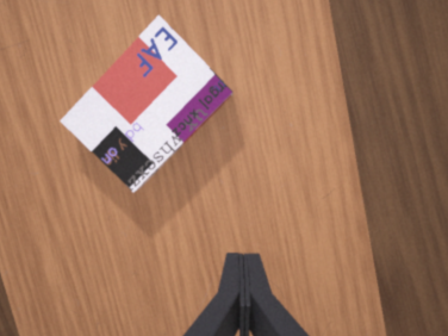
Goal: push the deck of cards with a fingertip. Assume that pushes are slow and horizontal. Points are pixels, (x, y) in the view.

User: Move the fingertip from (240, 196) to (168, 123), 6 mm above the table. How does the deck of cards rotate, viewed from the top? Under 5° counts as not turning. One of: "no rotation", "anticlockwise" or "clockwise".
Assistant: no rotation
